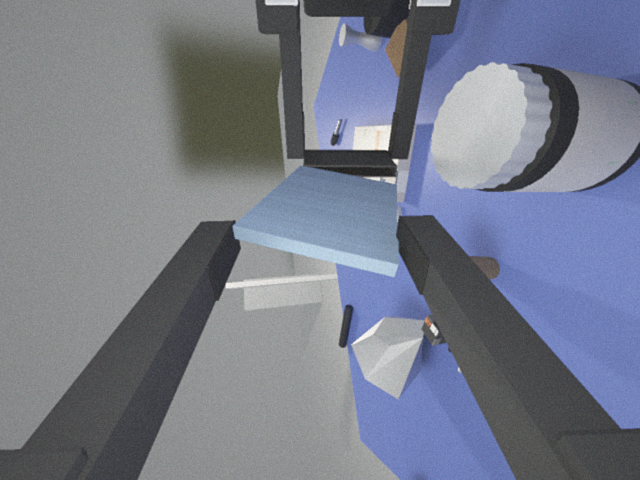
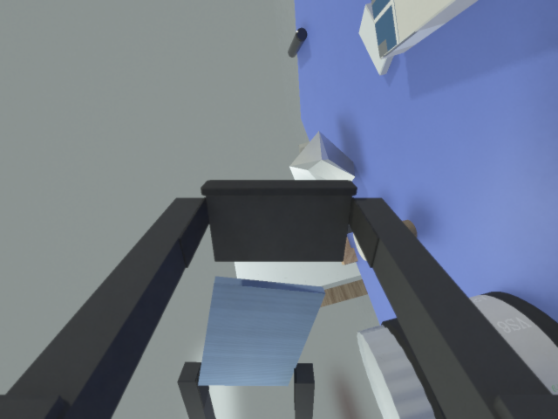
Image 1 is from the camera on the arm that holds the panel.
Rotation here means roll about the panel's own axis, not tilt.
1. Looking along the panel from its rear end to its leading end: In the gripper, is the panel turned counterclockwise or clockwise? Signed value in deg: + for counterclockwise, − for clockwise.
-8

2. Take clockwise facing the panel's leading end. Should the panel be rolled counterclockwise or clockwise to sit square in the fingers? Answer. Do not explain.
Clockwise

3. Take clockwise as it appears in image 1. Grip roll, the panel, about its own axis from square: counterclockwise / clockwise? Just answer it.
Clockwise
